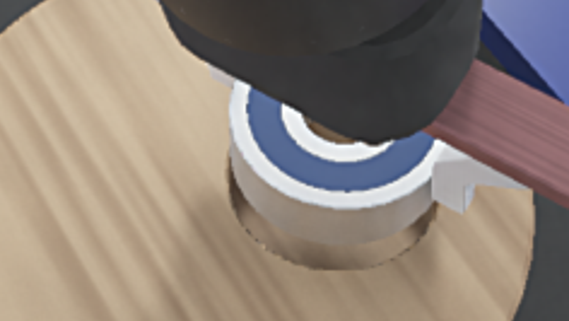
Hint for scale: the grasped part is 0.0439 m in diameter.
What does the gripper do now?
It's lined up and straight, so slide it straight in.
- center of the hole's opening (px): (334, 172)
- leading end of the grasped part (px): (338, 149)
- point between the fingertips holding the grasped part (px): (338, 138)
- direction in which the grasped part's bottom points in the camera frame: [0.02, 0.48, 0.87]
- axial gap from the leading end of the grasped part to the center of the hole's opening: 9.6 mm
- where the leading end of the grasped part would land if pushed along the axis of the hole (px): (335, 173)
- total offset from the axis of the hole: 0.3 mm
